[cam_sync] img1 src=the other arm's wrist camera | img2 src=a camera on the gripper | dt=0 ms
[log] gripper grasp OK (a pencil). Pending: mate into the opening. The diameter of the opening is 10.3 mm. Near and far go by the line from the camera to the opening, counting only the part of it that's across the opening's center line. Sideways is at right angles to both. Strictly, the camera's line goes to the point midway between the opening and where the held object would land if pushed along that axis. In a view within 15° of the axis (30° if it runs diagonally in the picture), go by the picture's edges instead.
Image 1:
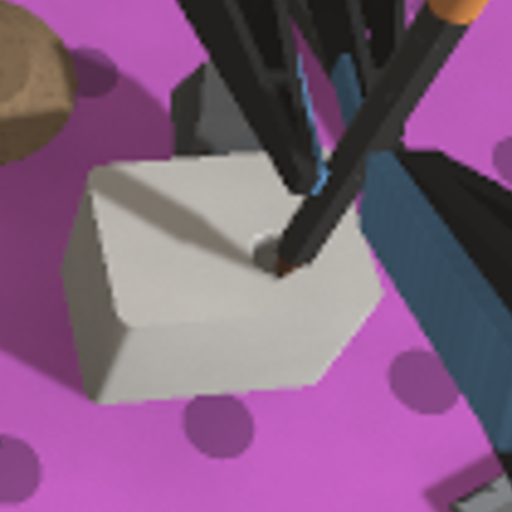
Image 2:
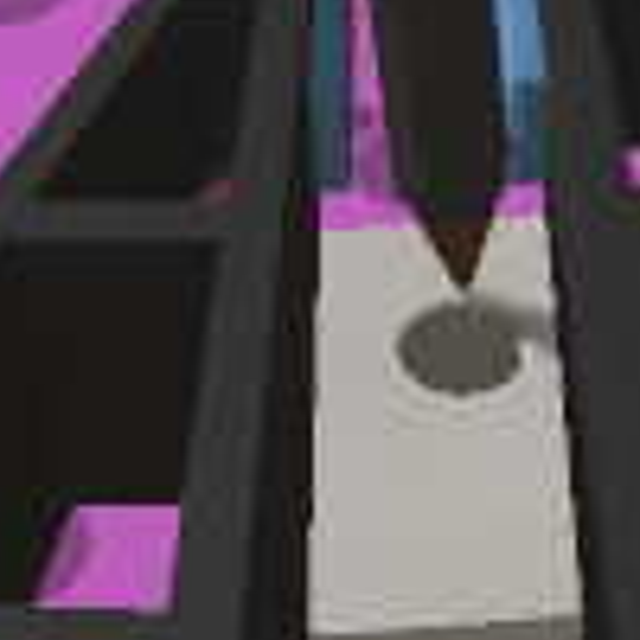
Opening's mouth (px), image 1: [272, 253]
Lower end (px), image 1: [277, 278]
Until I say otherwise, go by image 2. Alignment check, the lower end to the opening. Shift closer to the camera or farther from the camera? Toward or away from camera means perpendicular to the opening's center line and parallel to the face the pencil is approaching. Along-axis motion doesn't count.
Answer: Closer
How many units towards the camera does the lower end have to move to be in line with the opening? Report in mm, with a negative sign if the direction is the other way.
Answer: 6.6
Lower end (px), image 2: [464, 288]
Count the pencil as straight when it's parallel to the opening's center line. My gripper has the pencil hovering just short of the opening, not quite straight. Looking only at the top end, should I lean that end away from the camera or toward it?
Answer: Away from the camera.
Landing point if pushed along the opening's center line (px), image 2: [464, 290]
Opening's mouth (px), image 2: [464, 346]
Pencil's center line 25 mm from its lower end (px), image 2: [439, 65]
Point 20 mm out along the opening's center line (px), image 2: [460, 159]
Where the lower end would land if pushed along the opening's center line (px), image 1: [277, 278]
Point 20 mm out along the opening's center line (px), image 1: [298, 210]
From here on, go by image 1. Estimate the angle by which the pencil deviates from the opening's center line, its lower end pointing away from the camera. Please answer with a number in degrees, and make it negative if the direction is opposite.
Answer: -5.0
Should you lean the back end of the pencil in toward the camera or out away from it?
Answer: toward
